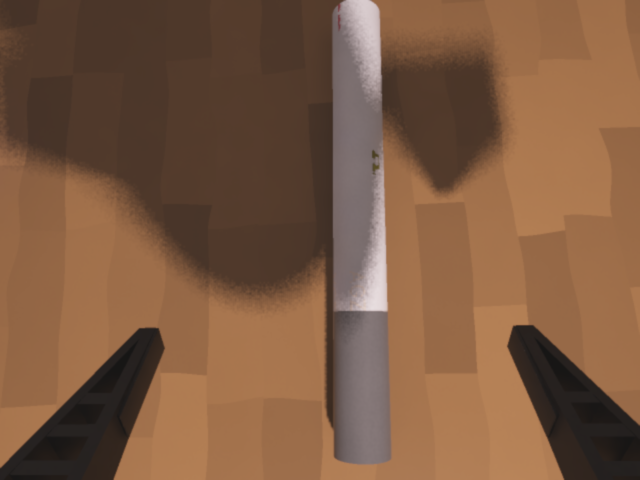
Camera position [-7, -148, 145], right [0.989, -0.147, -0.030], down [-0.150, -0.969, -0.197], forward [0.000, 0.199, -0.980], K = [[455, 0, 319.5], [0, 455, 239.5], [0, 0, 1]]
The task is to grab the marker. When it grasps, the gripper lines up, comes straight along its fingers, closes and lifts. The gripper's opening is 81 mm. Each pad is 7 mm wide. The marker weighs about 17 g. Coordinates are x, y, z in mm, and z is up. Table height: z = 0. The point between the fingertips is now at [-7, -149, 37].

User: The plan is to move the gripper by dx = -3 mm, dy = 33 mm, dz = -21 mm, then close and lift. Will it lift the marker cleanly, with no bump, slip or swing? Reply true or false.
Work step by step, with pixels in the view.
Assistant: Open fingertips: [170, 225] and [448, 222]
Their height above the table: 16 mm
Way in: clear.
The fingers overlap it by 3 mm from their tips.
They only catch its edge, so the first finger pushes it aside.
Answer: false

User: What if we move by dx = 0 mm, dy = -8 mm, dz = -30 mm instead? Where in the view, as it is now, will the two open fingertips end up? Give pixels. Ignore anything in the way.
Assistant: [201, 365] and [477, 363]

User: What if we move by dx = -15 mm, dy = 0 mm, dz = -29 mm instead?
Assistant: [148, 344] and [421, 342]

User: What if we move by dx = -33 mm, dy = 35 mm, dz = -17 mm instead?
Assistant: [59, 230] and [341, 226]
